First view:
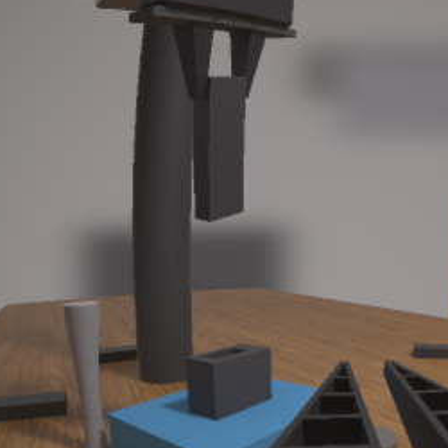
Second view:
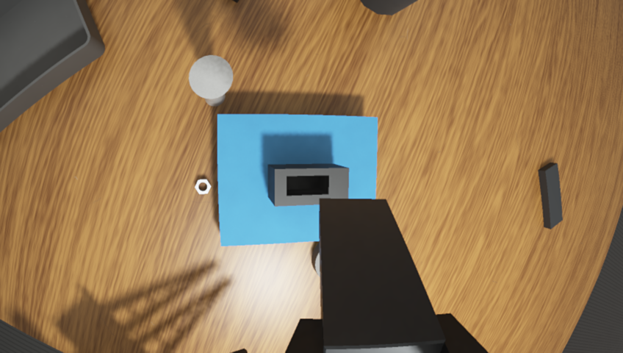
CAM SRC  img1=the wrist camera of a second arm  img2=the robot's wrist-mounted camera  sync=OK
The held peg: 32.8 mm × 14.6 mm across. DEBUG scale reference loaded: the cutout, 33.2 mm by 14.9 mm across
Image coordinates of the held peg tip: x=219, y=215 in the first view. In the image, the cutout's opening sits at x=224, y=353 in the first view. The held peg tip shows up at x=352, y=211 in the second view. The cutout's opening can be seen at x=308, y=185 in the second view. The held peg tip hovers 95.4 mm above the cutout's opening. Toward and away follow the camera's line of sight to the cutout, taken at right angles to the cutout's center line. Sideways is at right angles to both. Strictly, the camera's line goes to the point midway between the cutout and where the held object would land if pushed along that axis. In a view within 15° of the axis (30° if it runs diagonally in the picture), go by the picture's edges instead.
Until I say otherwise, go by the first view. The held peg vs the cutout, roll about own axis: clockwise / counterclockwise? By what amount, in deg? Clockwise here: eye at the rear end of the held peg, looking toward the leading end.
Counterclockwise, 2°
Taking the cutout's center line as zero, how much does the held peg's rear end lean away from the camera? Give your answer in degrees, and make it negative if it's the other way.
-20
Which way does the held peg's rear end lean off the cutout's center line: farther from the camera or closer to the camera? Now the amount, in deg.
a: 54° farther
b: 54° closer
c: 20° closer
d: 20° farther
c
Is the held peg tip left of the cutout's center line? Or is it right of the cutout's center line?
Left
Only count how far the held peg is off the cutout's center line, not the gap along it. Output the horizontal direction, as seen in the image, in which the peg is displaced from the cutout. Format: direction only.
left
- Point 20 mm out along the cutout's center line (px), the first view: x=223, y=325
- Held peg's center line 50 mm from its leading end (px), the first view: x=219, y=142
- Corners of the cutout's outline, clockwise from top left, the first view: x=199, y=356, x=233, y=347, x=248, y=350, x=214, y=359
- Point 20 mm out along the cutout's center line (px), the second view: x=314, y=189
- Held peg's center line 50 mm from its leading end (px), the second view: x=364, y=271
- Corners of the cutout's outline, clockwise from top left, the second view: x=286, y=176, x=329, y=175, x=328, y=194, x=286, y=195
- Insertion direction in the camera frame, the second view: [-0.25, -0.12, 0.96]
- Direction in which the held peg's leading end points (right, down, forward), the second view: [0.01, -0.35, 0.94]
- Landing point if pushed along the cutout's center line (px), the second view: x=306, y=184
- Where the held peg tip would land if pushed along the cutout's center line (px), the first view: x=221, y=353
